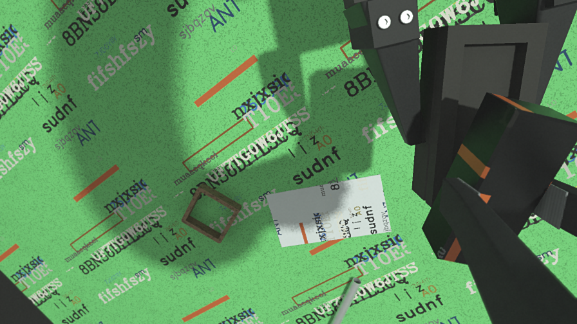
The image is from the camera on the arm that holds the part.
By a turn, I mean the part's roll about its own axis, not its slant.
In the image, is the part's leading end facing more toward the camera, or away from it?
away
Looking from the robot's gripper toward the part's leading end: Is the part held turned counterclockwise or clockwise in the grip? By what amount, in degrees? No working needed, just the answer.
13 deg clockwise
